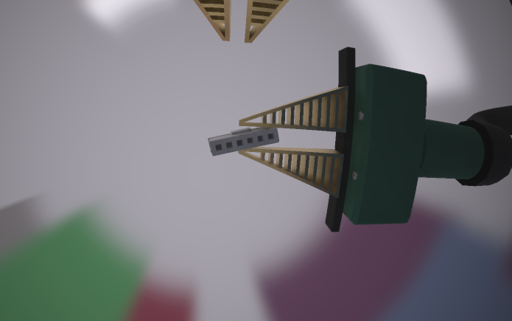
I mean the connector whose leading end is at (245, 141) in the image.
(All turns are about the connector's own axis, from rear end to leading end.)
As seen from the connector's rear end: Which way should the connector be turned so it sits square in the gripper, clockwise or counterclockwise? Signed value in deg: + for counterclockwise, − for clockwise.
13
